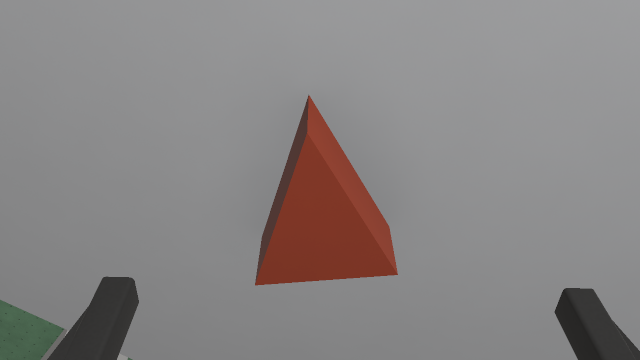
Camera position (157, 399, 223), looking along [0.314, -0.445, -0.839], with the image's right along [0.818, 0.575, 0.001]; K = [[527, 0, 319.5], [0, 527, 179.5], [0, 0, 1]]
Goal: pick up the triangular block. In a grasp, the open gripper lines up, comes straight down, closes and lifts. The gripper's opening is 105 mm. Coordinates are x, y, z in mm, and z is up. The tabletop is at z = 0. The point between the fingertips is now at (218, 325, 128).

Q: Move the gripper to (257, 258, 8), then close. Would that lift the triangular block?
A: Yes.
